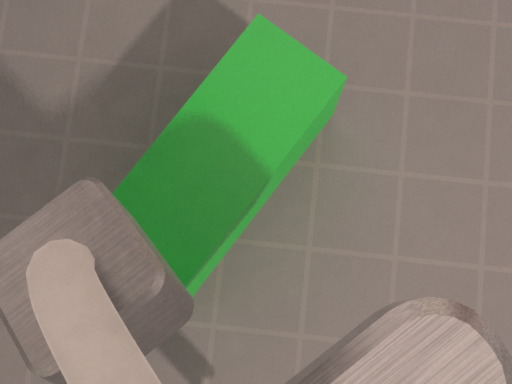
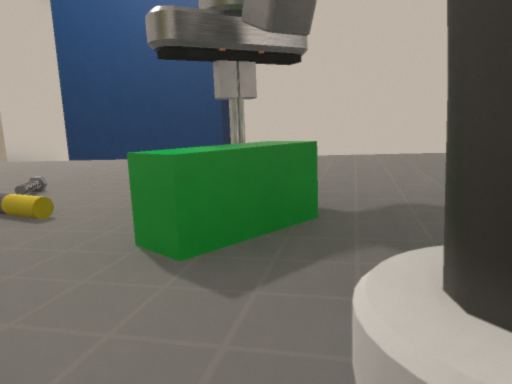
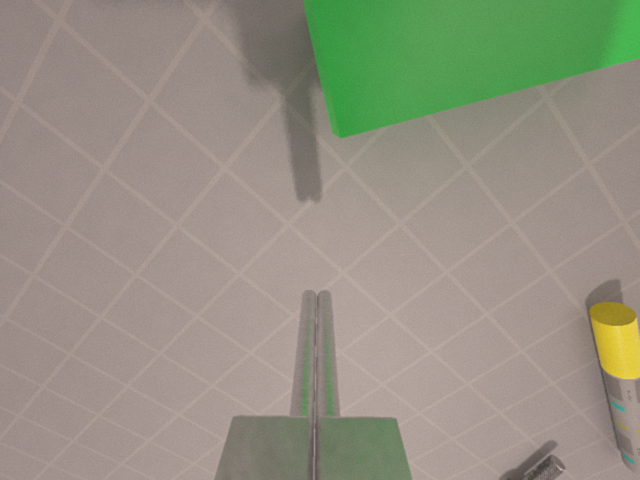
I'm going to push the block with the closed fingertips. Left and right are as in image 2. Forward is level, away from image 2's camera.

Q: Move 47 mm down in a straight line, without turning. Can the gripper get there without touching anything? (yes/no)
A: no
